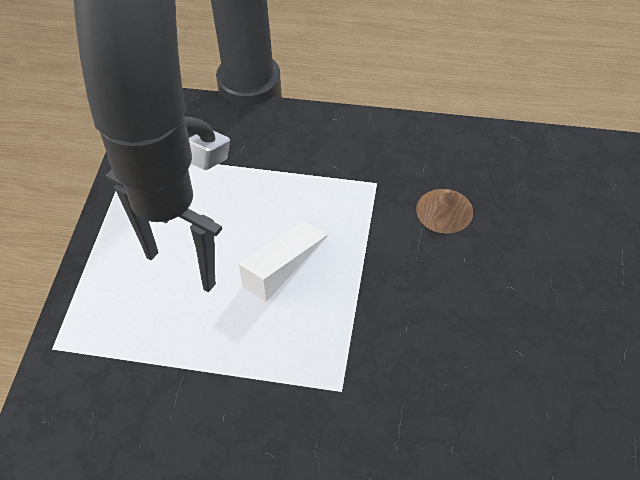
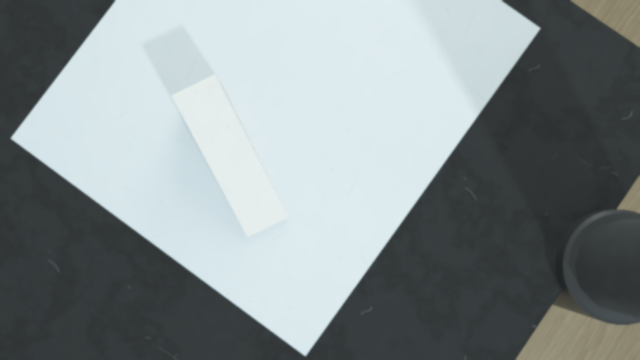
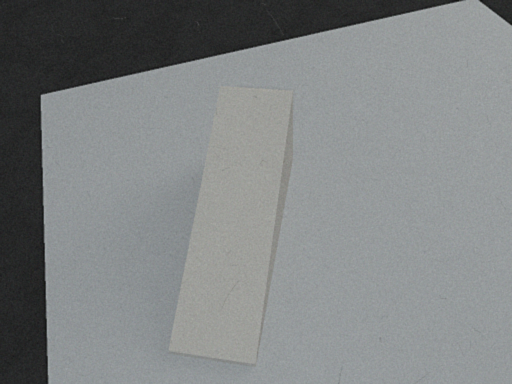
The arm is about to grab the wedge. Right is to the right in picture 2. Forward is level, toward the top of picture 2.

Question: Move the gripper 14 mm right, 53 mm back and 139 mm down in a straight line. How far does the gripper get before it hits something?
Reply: All the way
